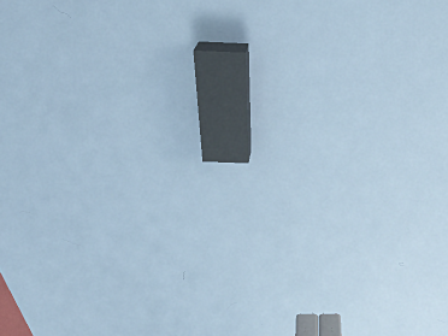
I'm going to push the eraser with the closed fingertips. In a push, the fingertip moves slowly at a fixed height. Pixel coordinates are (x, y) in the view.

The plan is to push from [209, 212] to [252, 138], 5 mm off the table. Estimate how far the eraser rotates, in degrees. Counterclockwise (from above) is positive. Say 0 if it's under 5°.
16
